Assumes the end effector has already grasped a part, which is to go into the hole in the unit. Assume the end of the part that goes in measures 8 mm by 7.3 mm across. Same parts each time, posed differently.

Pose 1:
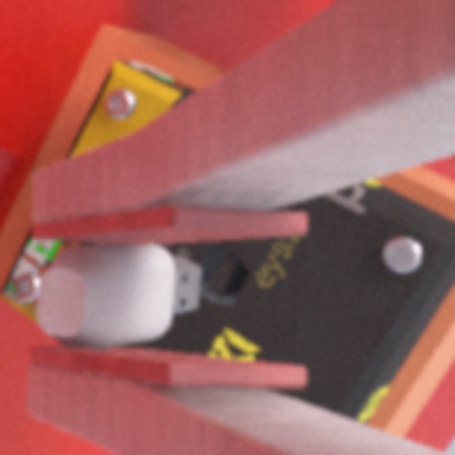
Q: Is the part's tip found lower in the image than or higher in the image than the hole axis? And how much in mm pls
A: 0 mm

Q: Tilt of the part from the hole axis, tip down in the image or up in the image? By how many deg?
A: 0 degrees

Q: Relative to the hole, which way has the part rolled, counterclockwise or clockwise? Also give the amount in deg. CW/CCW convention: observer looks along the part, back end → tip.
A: Counterclockwise, 24 degrees

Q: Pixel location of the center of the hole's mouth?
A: (220, 276)

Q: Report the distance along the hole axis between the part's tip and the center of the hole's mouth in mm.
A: 17 mm

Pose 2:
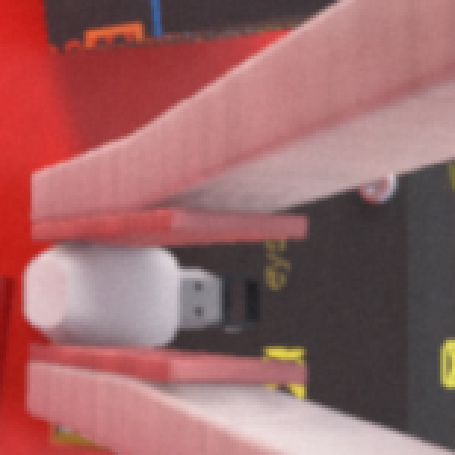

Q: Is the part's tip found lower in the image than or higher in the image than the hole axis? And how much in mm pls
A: 0 mm

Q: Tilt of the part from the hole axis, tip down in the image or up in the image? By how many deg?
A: 0 degrees

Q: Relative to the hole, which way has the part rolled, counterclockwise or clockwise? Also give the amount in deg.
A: 0 degrees

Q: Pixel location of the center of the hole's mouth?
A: (235, 301)

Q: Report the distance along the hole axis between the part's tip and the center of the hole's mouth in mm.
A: 10 mm
